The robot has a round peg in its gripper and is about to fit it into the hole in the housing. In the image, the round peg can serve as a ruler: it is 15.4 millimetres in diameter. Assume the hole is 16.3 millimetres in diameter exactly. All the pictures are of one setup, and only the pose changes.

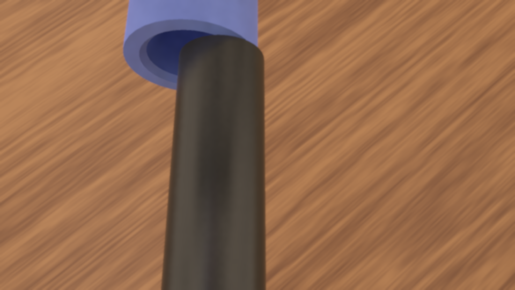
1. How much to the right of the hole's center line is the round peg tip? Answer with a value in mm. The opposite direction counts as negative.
5.4
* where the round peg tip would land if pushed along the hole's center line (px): (222, 59)

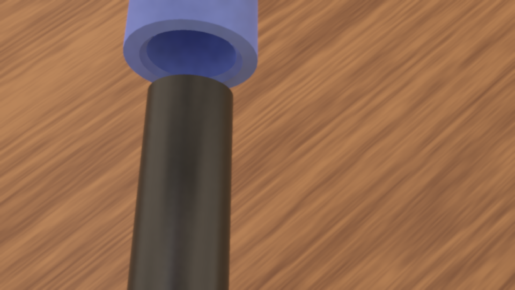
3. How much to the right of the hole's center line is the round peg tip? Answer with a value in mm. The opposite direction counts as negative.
0.3
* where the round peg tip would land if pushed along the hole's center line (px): (192, 66)

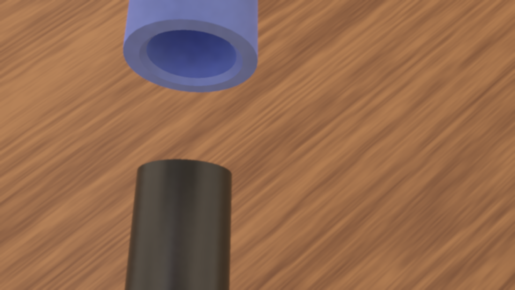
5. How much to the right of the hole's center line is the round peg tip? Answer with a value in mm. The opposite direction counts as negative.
0.1
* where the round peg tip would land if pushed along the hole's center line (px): (192, 60)

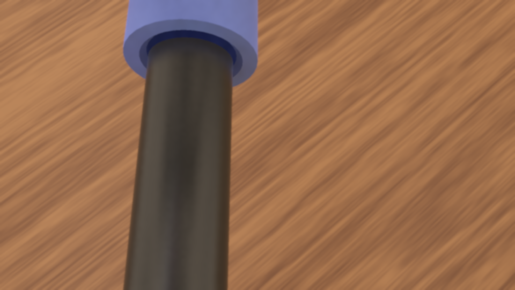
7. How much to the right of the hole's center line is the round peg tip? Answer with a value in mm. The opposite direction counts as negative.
-0.1
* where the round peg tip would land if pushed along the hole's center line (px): (191, 61)

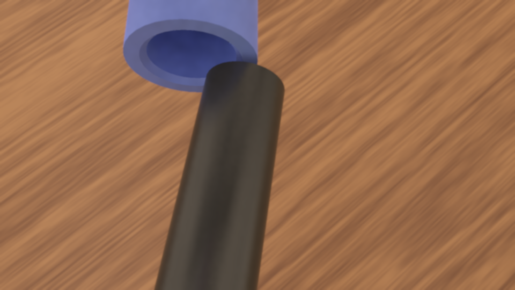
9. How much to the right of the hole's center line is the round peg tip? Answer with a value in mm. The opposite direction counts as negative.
10.1
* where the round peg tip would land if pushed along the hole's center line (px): (245, 76)

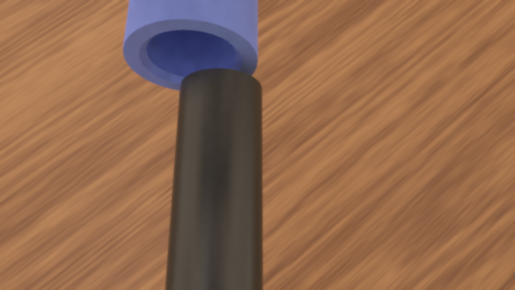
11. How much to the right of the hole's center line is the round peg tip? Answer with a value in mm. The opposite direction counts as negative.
5.7
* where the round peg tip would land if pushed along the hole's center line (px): (221, 72)

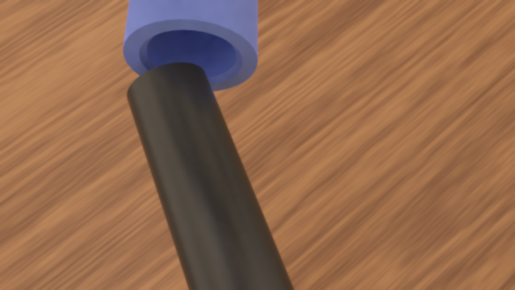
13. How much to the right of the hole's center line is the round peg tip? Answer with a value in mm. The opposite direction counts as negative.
-4.0
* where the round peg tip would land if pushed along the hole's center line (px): (169, 72)

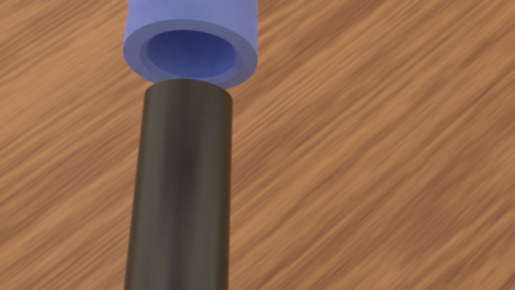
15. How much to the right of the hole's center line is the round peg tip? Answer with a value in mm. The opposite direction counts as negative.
0.0
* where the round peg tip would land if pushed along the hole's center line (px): (191, 61)
